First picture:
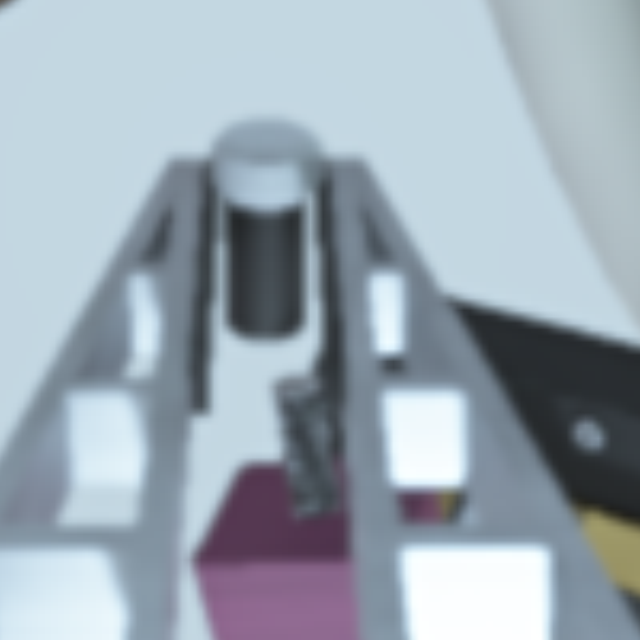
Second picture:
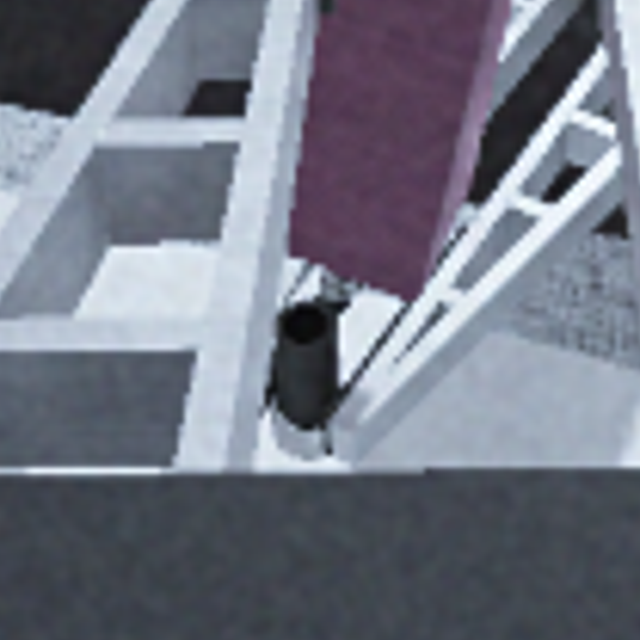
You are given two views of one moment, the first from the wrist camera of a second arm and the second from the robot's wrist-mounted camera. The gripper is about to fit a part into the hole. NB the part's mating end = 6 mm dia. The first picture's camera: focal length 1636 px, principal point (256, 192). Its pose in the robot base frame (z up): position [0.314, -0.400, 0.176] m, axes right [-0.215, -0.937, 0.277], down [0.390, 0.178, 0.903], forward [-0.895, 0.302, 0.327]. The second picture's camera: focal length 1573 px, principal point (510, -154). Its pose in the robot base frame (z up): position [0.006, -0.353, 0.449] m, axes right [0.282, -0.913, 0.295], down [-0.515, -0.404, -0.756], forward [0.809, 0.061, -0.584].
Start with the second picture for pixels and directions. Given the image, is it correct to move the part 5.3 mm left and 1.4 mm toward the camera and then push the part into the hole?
Not yet. Tilt the part's rear end 12° left, pivoting on its tip. Then make that move, and slide it straight in.
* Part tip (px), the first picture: (294, 382)
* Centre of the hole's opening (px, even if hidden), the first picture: (265, 323)
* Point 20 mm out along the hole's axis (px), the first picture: (264, 467)
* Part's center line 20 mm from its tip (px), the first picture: (321, 534)
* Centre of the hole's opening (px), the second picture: (305, 325)
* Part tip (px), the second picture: (339, 287)
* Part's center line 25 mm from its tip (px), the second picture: (372, 162)
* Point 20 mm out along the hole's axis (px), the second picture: (298, 227)
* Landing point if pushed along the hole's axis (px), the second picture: (340, 313)
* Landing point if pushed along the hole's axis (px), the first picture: (294, 341)

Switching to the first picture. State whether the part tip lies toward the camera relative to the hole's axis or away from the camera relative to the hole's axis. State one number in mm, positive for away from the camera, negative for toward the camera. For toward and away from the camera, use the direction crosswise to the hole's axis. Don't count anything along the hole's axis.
-4.2

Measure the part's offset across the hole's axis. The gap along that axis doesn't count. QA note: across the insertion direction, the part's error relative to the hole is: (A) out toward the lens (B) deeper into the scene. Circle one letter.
A
